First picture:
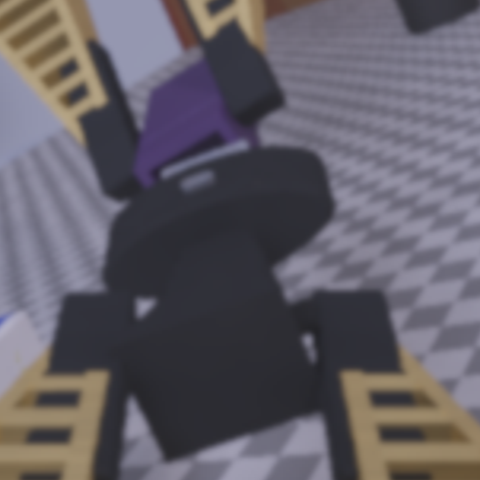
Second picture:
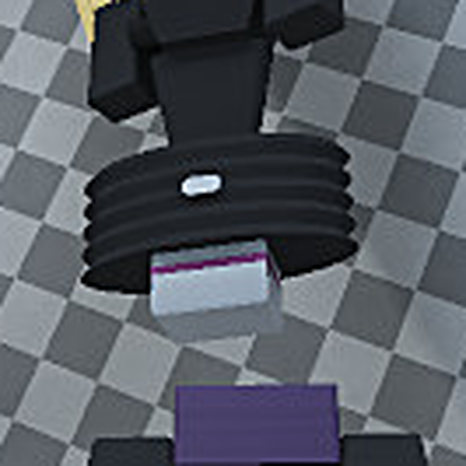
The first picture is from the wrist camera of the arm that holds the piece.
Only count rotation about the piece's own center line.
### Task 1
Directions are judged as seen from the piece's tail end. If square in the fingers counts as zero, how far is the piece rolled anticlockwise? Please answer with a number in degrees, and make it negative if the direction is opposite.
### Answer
21
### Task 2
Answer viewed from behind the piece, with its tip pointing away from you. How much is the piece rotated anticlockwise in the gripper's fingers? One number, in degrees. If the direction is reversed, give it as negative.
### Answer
21
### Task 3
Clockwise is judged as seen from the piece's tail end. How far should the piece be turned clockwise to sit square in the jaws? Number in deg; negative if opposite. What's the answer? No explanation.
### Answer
21
